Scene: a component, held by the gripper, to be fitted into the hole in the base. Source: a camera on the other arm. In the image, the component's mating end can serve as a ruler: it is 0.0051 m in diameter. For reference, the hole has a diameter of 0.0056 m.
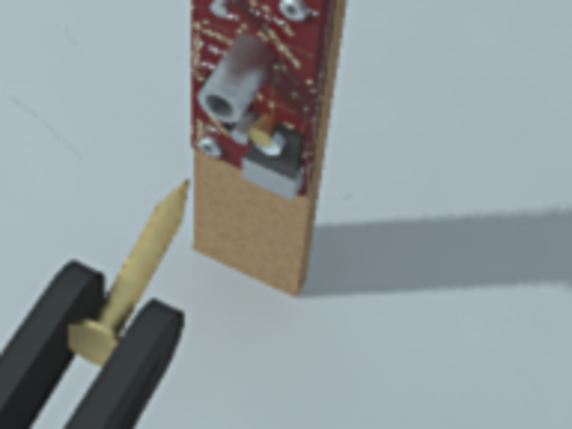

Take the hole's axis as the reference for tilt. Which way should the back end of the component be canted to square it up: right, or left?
It should be canted left.
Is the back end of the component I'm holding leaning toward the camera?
Yes.
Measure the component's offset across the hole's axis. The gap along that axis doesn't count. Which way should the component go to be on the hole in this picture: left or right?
left
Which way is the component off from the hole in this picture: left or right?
right
